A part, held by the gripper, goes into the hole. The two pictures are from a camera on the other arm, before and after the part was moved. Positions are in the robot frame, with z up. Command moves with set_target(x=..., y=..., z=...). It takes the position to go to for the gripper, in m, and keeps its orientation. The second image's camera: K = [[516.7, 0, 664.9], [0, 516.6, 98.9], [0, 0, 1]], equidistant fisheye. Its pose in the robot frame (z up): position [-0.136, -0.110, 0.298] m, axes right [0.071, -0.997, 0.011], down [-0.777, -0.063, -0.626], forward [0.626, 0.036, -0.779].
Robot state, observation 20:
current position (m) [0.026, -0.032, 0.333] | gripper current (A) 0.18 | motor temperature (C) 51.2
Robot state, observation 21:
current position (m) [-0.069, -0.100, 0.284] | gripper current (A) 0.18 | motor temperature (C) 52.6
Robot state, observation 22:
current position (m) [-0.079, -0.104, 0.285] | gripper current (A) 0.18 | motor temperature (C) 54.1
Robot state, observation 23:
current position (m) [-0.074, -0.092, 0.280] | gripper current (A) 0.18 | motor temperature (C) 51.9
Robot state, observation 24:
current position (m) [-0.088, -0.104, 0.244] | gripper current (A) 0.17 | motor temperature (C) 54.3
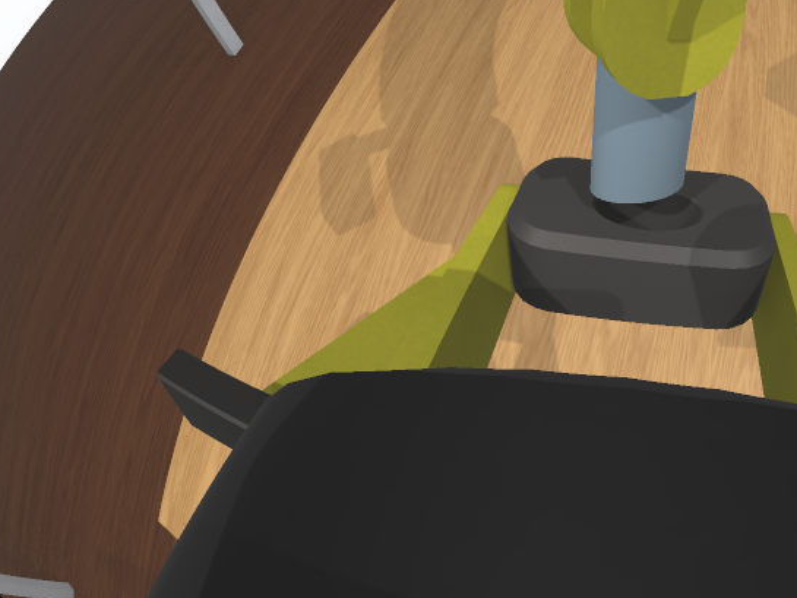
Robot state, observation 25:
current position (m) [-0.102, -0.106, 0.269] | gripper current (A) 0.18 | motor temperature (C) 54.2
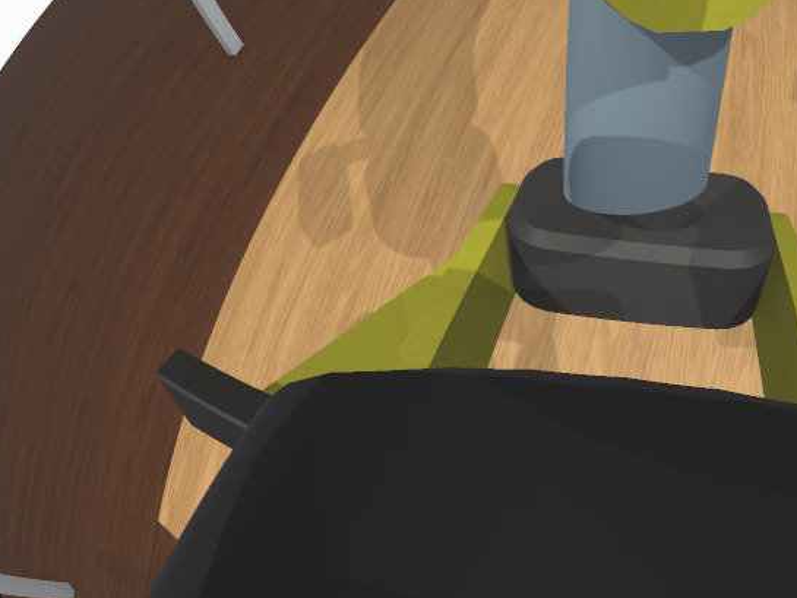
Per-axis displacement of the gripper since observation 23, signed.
[-0.028, -0.014, -0.011]
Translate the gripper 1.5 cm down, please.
set_target(x=-0.102, y=-0.106, z=0.254)
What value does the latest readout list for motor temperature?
54.2 C
